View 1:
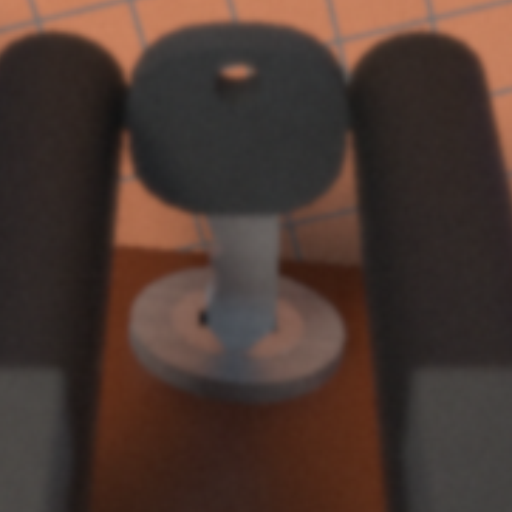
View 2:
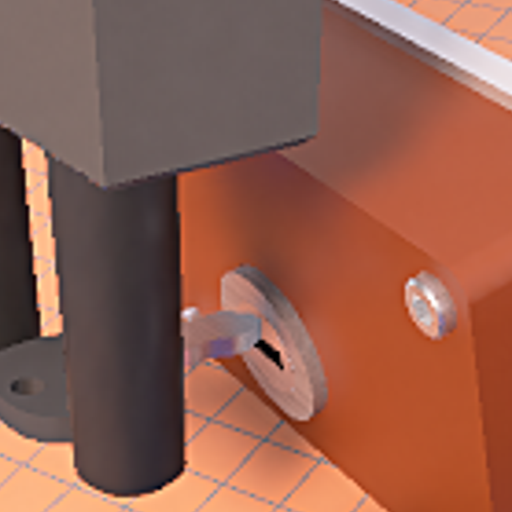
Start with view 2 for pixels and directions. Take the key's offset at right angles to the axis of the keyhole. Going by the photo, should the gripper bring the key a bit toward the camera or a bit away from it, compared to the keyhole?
A bit away from the camera, 2.8 mm.

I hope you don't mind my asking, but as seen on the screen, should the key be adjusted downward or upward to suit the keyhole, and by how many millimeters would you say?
Downward, 3.2 mm

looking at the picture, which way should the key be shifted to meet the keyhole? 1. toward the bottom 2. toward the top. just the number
1

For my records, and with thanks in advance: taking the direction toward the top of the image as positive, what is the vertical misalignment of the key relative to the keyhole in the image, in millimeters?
+3.2 mm

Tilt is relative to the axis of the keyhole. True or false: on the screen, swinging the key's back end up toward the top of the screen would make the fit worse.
True

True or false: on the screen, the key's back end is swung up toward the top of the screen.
True

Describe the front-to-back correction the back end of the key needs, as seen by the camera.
Leaning away from the camera
